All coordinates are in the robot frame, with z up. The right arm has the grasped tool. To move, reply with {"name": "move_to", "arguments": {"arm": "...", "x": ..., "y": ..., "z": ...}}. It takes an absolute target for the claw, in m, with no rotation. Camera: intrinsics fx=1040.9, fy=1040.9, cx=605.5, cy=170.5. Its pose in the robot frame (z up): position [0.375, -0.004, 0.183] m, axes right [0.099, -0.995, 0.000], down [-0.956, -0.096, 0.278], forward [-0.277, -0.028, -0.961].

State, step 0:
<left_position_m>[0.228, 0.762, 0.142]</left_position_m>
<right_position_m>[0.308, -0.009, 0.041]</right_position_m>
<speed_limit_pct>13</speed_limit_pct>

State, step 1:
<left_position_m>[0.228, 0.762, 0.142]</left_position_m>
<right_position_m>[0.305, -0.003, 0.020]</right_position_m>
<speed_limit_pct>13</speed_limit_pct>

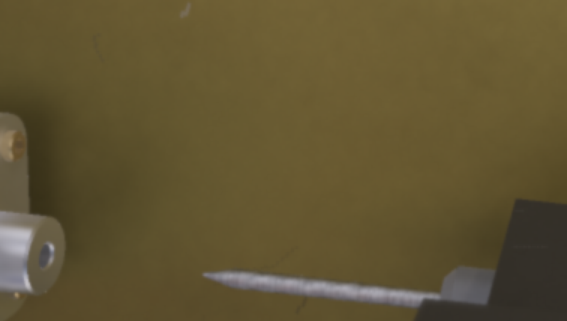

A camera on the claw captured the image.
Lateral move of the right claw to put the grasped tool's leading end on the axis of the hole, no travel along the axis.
{"name": "move_to", "arguments": {"arm": "right", "x": 0.305, "y": -0.003, "z": 0.020}}
